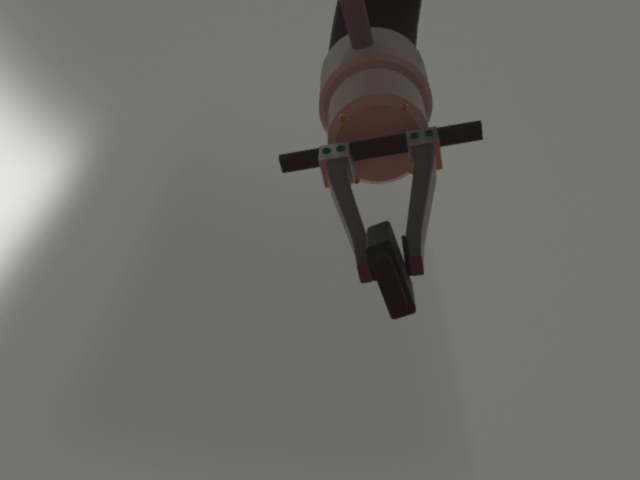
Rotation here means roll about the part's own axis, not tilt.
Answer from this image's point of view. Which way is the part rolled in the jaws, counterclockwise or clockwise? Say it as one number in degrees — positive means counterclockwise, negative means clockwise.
10.6

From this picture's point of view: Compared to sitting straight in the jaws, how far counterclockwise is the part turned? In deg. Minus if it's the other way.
10.6

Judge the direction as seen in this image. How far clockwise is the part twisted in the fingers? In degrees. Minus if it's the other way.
-10.6

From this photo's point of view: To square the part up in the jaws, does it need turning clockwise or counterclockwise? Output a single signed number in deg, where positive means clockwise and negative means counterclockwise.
10.6
